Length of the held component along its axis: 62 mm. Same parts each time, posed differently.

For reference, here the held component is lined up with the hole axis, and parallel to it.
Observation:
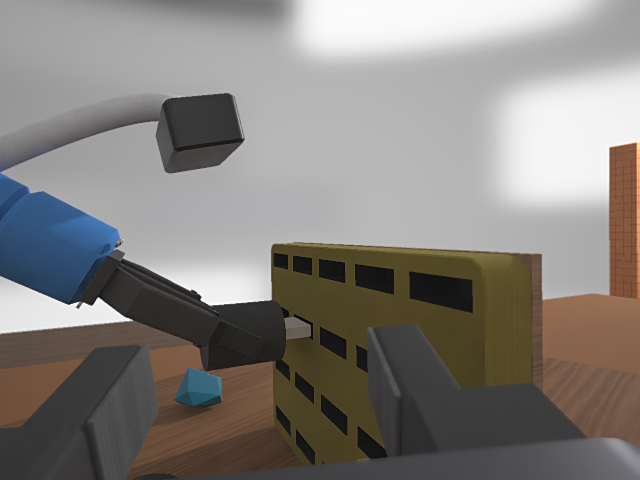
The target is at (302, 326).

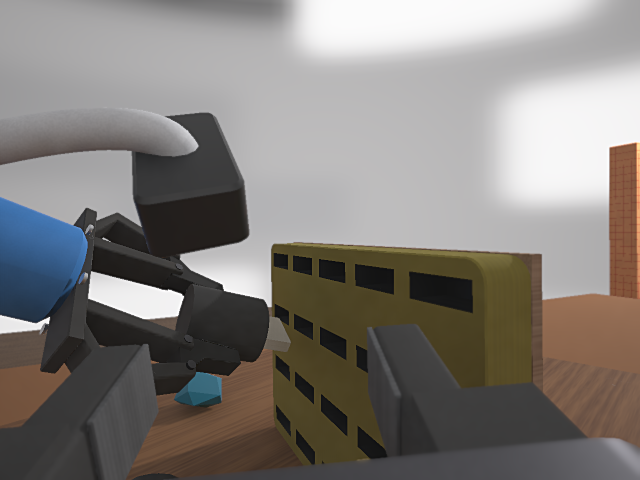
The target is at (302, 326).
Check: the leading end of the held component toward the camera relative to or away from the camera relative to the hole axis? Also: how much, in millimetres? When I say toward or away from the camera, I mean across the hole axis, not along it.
Away, 1 mm

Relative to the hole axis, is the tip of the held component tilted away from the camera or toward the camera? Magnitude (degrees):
Away, 6°

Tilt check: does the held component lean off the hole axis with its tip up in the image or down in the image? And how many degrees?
Down, 15°

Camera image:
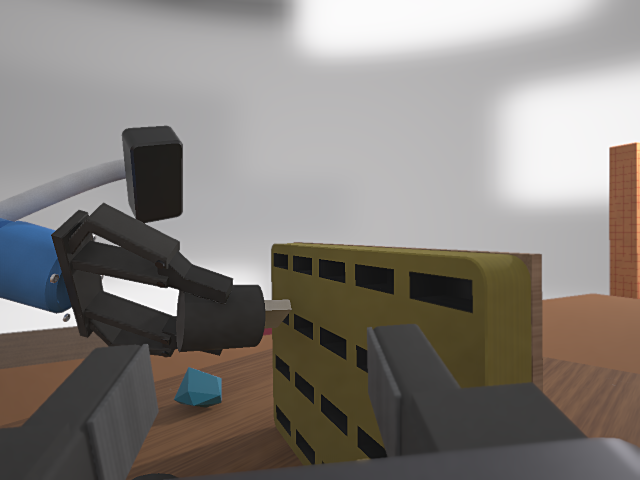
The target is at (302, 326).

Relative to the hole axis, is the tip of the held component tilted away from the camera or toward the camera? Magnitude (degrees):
Away, 2°

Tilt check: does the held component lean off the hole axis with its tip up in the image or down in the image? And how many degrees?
Down, 3°

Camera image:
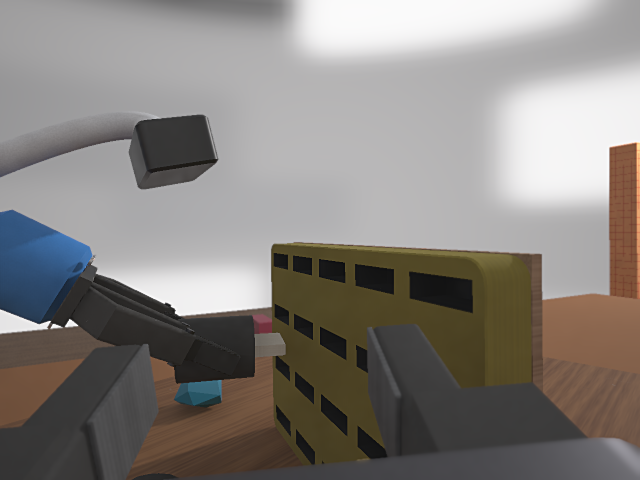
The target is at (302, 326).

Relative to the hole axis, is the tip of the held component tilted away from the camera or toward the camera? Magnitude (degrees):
Toward, 11°

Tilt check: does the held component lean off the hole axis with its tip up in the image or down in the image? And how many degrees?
Down, 3°

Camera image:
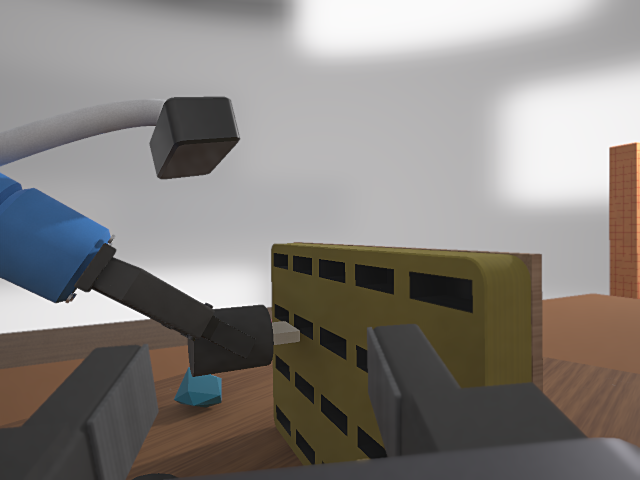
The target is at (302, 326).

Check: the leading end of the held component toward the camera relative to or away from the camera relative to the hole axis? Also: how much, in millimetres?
Away, 1 mm

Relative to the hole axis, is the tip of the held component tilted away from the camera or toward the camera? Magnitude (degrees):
Toward, 1°

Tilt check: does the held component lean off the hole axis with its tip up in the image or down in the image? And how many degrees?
0°

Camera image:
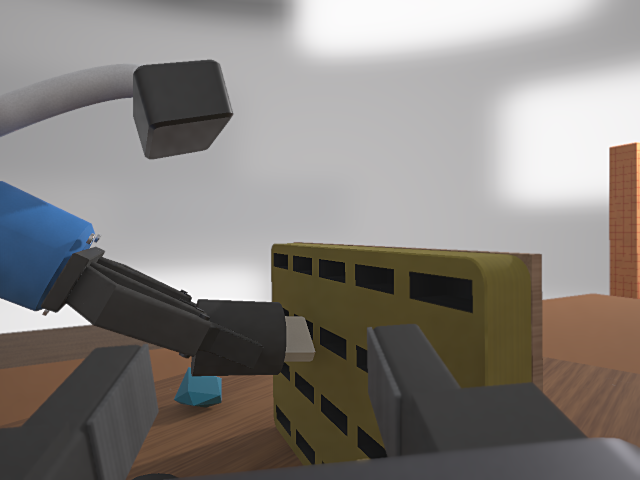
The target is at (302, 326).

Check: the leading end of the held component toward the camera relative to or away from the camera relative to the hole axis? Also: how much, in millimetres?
Toward, 28 mm

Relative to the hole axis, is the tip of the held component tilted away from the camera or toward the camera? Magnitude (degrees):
Toward, 3°

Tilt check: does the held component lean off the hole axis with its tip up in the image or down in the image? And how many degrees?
Down, 8°

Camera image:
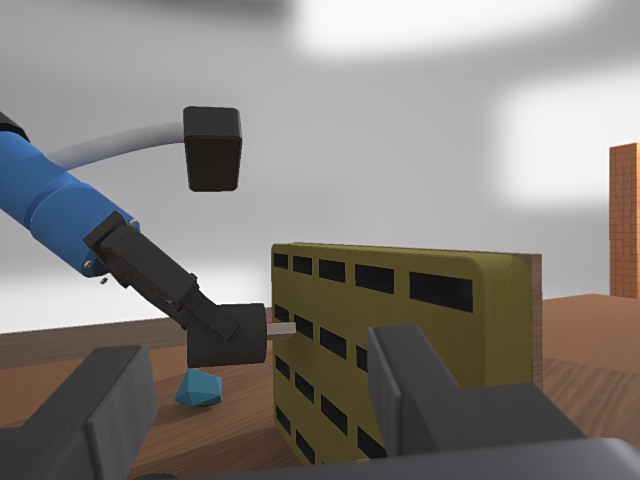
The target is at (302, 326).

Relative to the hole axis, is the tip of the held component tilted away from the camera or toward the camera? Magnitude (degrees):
Toward, 8°

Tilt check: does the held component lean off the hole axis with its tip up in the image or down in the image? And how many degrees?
Down, 4°

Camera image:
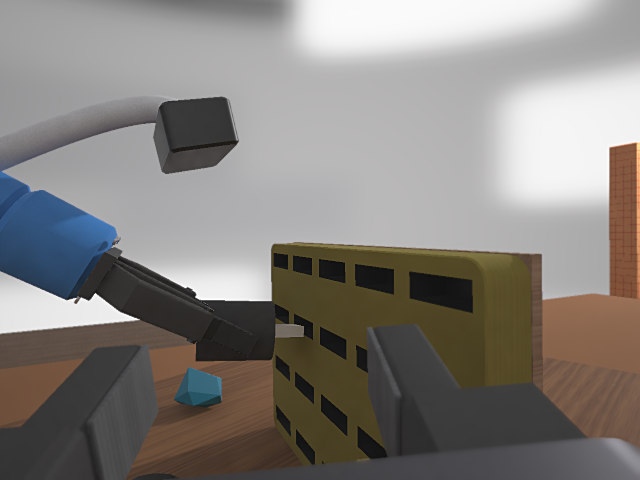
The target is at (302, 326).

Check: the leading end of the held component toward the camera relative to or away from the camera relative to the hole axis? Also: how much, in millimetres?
Away, 1 mm

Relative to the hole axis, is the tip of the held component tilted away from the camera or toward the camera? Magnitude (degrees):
Toward, 8°

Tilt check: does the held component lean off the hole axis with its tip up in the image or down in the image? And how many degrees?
Down, 7°
